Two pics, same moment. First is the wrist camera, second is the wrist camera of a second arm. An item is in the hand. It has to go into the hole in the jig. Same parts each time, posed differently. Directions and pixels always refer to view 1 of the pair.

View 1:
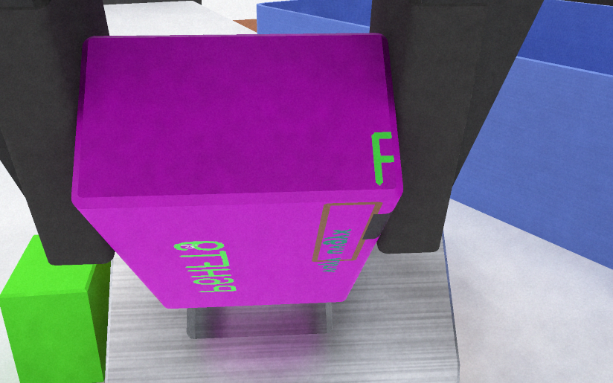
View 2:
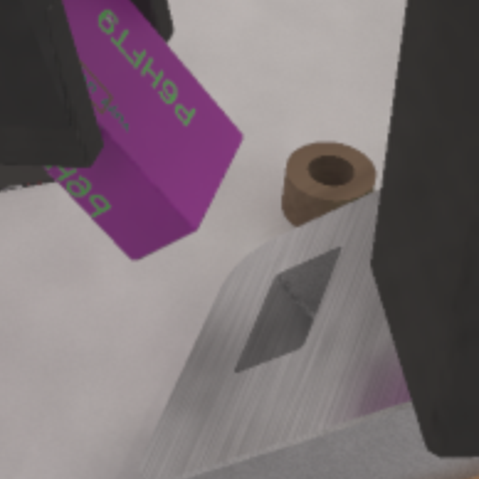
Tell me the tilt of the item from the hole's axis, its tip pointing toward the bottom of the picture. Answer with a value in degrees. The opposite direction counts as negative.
0.0
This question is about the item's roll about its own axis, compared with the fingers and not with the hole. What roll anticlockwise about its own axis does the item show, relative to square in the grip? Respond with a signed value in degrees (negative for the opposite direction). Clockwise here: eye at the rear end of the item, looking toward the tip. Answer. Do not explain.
0.0
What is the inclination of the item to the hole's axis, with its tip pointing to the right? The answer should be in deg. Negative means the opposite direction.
0.0
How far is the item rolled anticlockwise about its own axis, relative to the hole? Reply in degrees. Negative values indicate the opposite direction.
0.0
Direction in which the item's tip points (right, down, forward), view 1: [-0.05, 0.31, 0.95]

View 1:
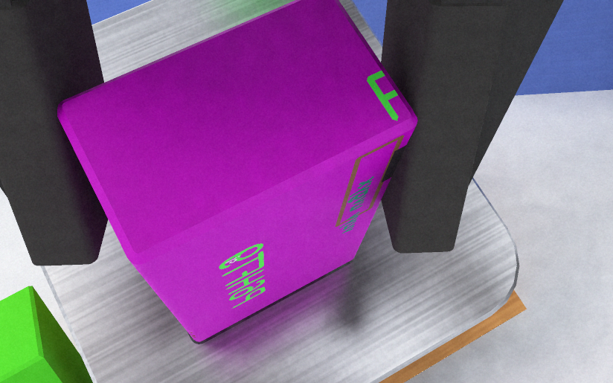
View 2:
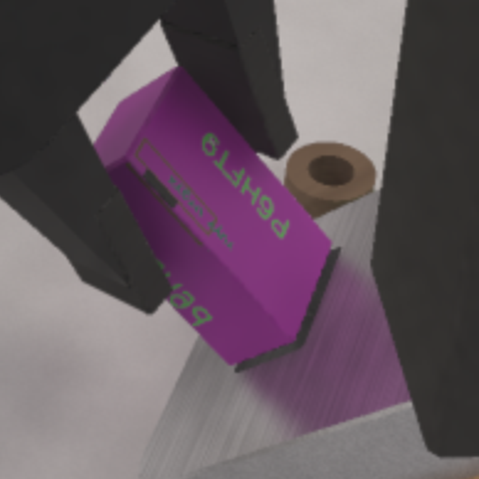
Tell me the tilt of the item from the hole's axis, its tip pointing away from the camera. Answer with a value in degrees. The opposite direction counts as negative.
-0.1
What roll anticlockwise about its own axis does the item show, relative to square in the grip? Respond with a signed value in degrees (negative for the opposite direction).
26.6
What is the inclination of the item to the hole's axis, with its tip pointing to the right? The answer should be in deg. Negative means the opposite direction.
-0.4
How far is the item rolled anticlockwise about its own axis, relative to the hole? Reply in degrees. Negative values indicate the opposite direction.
0.0
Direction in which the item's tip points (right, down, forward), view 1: [-0.06, 0.32, 0.95]

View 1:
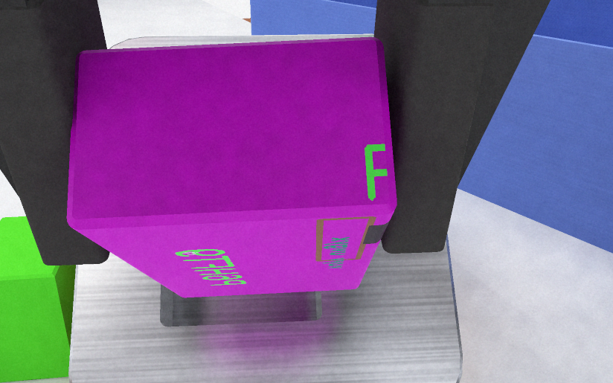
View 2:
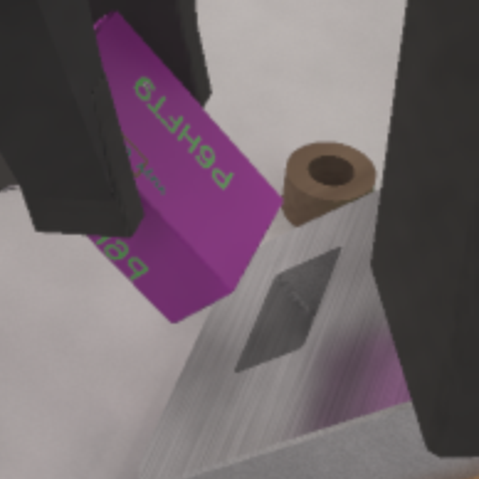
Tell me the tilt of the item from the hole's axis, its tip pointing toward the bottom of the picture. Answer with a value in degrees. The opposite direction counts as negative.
-4.3
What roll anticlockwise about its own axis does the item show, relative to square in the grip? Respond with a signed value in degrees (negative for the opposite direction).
0.1
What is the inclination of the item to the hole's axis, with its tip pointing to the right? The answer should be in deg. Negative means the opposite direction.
3.4
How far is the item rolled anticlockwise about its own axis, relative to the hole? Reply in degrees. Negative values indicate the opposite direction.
0.0
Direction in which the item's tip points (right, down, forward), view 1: [0.01, 0.24, 0.97]
